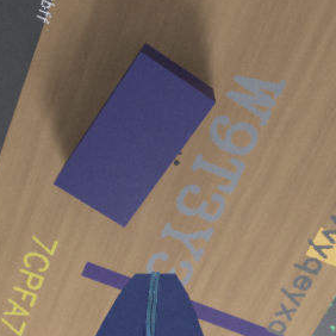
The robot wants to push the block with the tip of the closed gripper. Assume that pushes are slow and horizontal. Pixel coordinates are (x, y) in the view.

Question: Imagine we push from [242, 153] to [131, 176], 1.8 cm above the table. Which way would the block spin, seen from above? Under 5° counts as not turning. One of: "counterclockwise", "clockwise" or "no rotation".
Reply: clockwise
